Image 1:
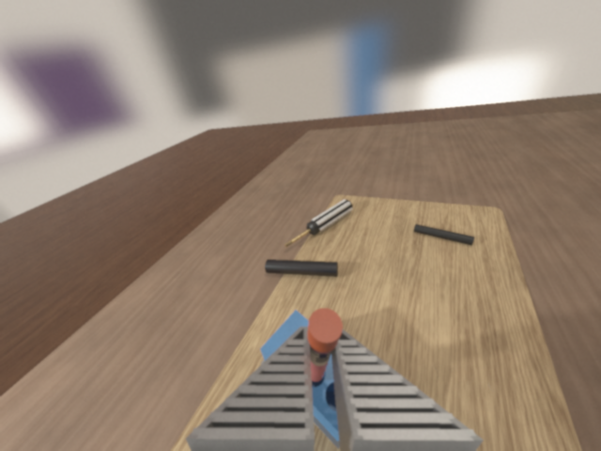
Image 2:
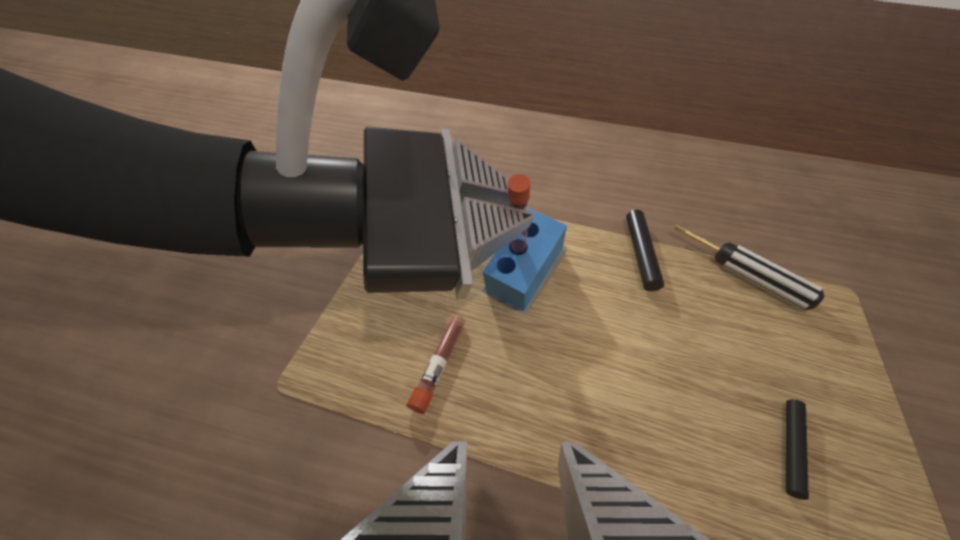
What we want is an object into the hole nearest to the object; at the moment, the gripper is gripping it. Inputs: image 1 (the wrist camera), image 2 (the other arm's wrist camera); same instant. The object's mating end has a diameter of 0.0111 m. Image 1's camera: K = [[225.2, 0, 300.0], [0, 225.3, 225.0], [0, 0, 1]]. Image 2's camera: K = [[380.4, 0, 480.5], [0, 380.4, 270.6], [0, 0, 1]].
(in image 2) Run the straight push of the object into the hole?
Yes. It's lined up and straight, so push it straight in.
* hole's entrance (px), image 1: (313, 372)
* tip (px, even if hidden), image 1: (315, 371)
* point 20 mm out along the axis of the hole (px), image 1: (315, 364)
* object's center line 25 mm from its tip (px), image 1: (317, 359)
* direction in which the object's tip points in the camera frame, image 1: [-0.01, 0.71, 0.71]
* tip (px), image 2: (519, 246)
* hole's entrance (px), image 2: (518, 247)
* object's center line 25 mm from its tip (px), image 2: (519, 228)
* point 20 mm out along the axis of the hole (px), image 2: (518, 232)
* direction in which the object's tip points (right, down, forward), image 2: [0.09, 0.45, 0.89]
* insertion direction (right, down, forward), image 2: [0.09, 0.45, 0.89]
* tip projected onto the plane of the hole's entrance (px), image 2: (519, 247)
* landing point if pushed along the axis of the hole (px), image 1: (315, 372)
